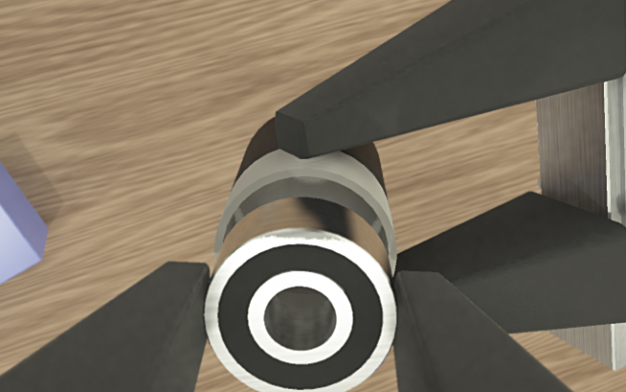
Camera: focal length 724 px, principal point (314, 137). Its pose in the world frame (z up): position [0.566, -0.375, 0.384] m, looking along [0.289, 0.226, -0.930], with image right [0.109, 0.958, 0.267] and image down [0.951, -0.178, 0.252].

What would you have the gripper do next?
It's lined up and straight, so slide it straight in.
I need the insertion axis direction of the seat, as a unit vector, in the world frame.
[0.00, 0.29, -0.96]
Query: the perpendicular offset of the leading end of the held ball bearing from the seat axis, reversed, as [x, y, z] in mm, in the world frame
[0.0, 0.0, 0.0]
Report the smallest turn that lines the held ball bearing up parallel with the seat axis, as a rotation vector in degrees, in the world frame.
[0, 0, 0]
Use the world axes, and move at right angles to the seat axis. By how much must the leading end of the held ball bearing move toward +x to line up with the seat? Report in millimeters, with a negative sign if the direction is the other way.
0.0
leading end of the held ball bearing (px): (303, 279)
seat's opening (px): (305, 254)
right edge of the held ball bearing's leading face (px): (391, 286)
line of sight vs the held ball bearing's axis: 28°
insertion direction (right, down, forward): [0.02, -0.29, 0.96]
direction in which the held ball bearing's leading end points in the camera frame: [0.02, -0.29, 0.96]
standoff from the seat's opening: 9.8 mm
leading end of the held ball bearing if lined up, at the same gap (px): (303, 279)
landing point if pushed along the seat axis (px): (305, 254)
